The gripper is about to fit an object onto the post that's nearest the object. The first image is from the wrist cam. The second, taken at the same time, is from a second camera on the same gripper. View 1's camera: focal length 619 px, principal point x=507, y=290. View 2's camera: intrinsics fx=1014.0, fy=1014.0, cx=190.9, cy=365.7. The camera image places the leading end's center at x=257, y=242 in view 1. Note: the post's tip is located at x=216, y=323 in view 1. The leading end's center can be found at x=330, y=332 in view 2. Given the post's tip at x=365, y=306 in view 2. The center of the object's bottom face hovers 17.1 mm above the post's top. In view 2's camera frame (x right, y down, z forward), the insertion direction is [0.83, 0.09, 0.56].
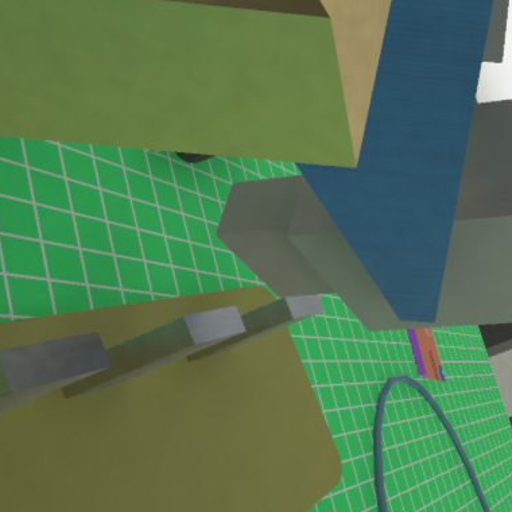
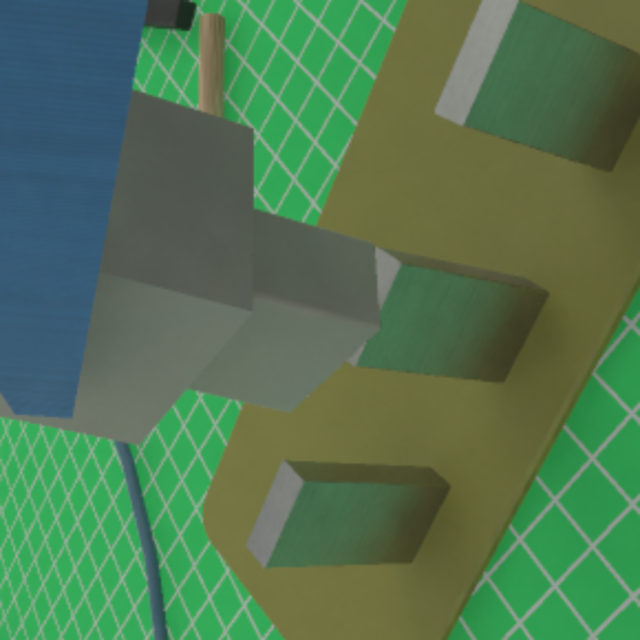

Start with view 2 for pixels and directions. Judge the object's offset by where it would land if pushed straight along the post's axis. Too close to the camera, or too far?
Too close.
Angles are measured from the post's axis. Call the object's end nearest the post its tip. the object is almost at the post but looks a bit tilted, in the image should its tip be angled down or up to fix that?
its tip should be angled up.
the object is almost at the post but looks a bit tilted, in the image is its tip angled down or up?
its tip is angled down.
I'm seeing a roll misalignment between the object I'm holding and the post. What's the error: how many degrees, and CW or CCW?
35° CW
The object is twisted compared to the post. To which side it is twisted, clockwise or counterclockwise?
Clockwise
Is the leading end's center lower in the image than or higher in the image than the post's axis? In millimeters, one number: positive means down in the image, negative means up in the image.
4
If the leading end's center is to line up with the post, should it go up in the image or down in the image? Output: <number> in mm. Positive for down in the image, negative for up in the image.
-4
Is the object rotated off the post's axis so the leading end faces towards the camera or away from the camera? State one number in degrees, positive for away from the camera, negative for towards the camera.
-16
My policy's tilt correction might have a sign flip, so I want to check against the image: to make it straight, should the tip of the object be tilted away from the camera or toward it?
The tip should be tilted away from the camera.
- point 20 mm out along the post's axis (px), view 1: x=290, y=292
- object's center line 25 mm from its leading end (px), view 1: x=362, y=233
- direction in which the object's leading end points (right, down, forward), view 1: [-0.98, 0.07, 0.19]
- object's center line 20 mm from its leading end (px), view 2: x=198, y=297
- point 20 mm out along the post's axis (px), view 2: x=266, y=290
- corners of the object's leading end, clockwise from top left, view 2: x=375, y=240, x=382, y=329, x=289, y=415, x=287, y=333
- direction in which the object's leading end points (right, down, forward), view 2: [0.93, 0.22, 0.31]
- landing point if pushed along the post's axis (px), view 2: x=416, y=344
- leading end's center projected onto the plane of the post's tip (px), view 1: x=194, y=270
